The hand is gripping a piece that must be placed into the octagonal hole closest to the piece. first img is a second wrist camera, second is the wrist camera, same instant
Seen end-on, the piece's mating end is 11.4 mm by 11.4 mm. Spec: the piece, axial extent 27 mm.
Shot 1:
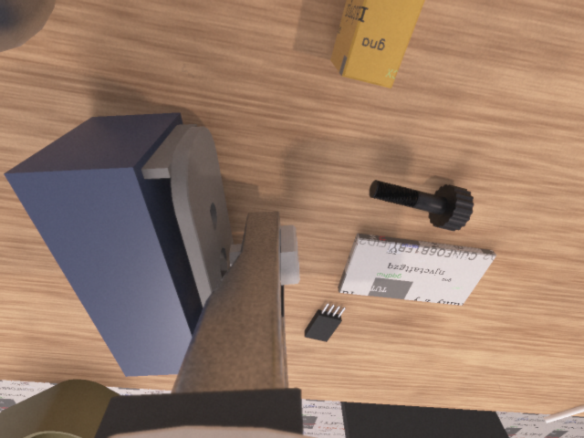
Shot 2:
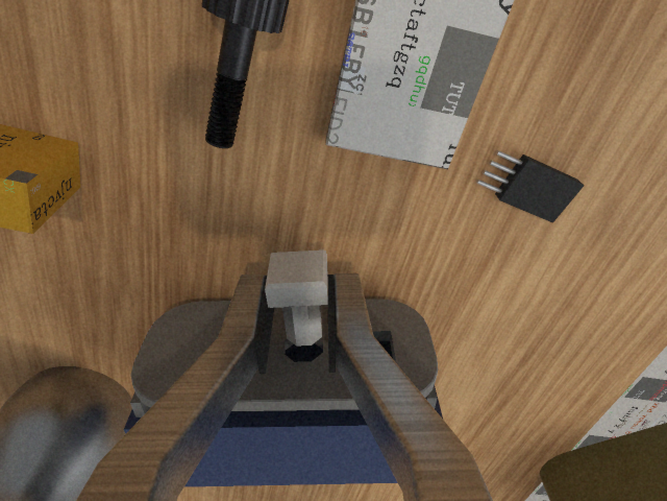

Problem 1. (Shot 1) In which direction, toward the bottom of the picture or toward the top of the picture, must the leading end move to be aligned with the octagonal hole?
Down
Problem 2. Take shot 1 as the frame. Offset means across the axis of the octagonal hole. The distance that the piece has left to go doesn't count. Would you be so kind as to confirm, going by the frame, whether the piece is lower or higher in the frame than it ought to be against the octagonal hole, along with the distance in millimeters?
Higher, 1.7 mm
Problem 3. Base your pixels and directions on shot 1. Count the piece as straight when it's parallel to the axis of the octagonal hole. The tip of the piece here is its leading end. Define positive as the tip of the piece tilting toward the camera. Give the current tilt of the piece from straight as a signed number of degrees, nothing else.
-2
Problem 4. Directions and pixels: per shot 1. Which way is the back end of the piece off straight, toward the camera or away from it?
Toward the camera, by 2°.
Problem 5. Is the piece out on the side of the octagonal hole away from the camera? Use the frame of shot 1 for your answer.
Yes
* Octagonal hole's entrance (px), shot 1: [223, 263]
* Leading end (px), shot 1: [232, 258]
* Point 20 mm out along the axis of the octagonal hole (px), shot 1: [272, 261]
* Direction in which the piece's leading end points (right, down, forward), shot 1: [-1.00, 0.09, 0.03]
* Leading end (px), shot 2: [304, 332]
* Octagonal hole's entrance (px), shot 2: [303, 346]
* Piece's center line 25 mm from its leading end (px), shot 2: [297, 272]
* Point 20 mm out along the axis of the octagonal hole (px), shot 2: [300, 300]
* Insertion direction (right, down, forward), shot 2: [0.00, 0.82, 0.57]
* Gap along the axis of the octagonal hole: 3.3 mm
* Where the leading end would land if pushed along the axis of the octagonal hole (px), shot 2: [304, 339]
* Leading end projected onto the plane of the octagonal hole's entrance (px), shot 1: [224, 259]
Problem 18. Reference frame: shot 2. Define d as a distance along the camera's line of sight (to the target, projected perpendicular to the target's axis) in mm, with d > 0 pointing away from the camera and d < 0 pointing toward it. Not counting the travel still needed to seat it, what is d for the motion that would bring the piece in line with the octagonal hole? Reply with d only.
-2.9
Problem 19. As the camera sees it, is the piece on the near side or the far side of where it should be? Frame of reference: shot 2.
the far side
